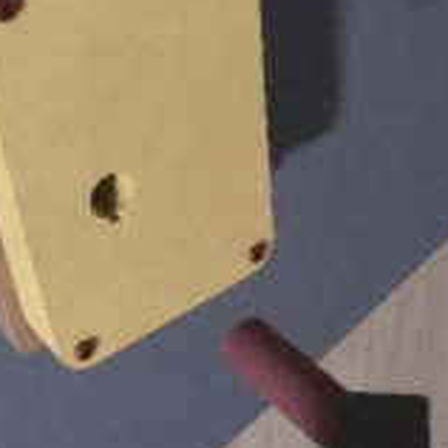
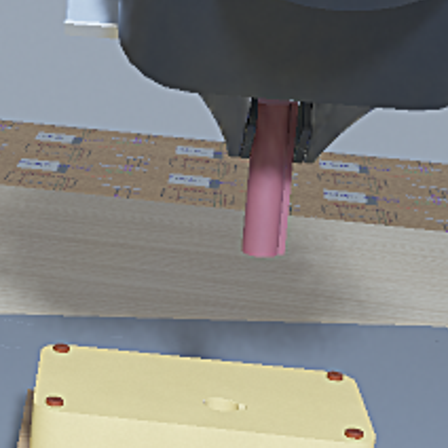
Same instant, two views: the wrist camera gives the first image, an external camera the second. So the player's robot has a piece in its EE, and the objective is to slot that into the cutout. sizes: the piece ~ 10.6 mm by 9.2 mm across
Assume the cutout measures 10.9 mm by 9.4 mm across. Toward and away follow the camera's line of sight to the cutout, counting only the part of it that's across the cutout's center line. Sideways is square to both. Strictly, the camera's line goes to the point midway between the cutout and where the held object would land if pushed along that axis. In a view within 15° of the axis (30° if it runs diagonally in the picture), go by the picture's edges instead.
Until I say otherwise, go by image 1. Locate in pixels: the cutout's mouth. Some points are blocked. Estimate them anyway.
(112, 195)
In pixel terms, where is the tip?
(244, 341)
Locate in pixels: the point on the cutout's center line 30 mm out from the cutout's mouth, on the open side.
(206, 272)
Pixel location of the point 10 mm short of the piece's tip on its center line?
(283, 375)
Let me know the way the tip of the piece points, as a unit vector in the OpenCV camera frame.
[-0.66, -0.39, 0.64]
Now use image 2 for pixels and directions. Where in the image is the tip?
(259, 251)
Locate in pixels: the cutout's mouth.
(221, 404)
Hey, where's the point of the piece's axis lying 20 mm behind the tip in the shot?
(266, 176)
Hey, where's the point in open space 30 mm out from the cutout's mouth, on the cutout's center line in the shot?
(233, 294)
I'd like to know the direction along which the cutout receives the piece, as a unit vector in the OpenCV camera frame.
[-0.06, 0.98, 0.20]
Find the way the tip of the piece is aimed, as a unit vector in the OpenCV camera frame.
[-0.03, 0.97, 0.24]
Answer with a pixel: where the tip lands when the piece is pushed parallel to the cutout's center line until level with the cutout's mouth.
(242, 409)
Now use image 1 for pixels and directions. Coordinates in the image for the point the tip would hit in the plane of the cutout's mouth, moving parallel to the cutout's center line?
(105, 222)
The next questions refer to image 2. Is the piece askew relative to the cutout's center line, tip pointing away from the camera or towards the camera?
Away
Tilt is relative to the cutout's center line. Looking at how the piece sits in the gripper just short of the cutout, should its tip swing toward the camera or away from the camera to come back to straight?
Its tip should swing 3° toward the camera.
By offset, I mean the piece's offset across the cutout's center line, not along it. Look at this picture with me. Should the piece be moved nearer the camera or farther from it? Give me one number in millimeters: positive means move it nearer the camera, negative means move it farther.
-1.9 mm
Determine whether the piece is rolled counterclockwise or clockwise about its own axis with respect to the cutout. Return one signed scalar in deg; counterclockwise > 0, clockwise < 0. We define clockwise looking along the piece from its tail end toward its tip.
0
